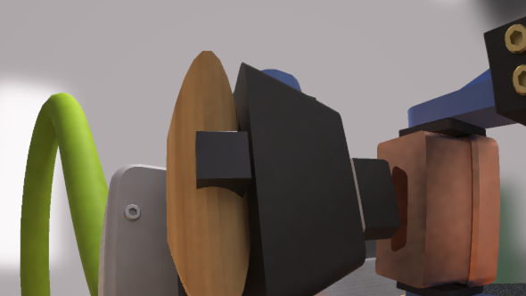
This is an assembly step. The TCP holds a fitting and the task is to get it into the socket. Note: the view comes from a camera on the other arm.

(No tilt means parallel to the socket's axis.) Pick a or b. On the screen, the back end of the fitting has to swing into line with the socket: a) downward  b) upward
b
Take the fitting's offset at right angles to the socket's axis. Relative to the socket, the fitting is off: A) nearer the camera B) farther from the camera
A
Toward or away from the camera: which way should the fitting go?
Away from the camera
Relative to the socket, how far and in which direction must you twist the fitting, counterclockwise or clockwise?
Twist it 17° clockwise.
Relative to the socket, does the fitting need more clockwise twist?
Yes.
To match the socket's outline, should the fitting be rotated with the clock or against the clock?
with
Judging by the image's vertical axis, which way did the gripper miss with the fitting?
Up
